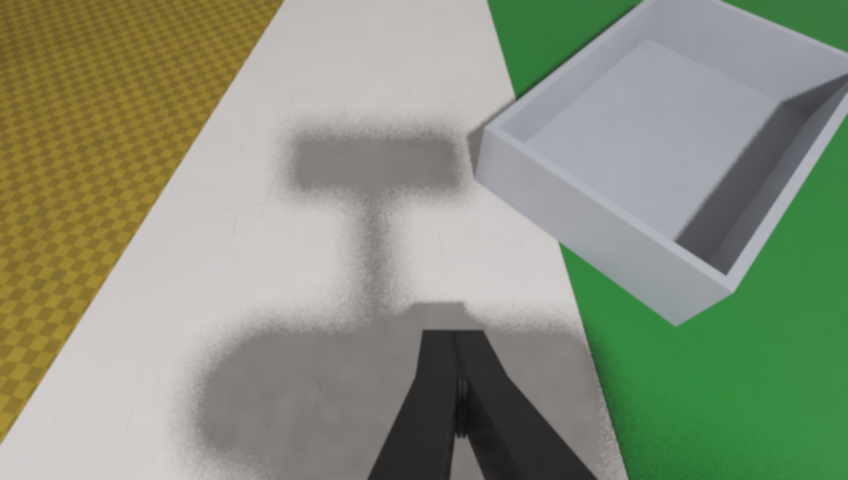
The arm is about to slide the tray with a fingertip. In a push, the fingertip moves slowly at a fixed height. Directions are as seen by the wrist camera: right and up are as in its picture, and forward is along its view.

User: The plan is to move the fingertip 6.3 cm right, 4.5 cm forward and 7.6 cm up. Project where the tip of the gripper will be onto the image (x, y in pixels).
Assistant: [590, 148]

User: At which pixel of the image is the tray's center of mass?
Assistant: [665, 132]

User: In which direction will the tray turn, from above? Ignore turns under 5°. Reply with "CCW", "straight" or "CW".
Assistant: CW
